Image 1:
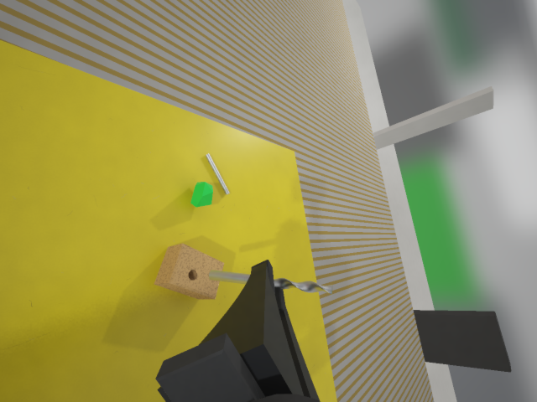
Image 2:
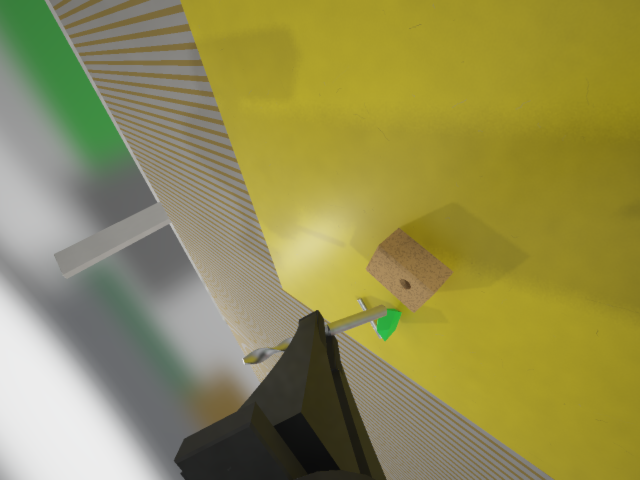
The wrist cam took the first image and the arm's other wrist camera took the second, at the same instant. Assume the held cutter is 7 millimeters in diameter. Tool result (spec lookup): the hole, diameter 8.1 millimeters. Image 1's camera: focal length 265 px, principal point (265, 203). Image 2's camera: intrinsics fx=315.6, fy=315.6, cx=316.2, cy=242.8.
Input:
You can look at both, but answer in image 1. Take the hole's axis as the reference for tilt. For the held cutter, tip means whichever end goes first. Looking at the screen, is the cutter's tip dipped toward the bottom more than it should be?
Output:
No
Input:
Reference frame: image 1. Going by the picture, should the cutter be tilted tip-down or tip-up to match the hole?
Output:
tip-down
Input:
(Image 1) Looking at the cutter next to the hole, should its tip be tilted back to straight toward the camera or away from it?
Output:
Its tip should be tilted back away from the camera.
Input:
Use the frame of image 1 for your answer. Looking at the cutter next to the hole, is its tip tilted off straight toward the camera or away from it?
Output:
Its tip is tilted off toward the camera.
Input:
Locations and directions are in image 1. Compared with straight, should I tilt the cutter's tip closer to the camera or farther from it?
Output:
Farther from the camera.
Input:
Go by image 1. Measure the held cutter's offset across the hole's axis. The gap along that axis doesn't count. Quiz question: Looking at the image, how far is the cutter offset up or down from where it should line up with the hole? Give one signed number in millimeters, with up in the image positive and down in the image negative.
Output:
-1.3 mm
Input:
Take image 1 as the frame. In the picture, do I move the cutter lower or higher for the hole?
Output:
Move it higher in the picture.
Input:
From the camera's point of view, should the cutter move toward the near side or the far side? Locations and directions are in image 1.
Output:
Toward the far side.
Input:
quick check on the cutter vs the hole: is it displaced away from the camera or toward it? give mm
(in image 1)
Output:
toward the camera, 2.4 mm
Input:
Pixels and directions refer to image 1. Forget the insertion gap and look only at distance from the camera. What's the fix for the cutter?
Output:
Move it away from the camera.
